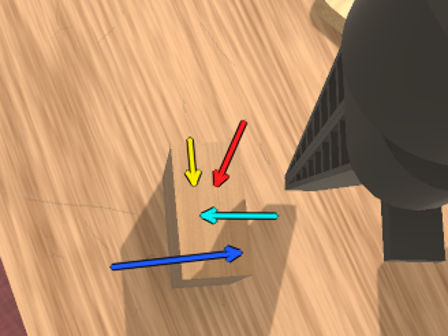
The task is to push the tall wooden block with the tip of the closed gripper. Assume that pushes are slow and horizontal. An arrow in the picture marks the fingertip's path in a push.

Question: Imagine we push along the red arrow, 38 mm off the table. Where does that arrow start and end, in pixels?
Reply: From [243, 122] to [216, 184]

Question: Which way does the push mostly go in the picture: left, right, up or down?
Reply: down

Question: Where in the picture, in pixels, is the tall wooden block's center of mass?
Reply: [202, 220]

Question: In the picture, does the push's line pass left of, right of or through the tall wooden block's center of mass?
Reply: Through it

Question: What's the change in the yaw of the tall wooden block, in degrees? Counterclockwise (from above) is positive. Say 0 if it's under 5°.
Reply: 0
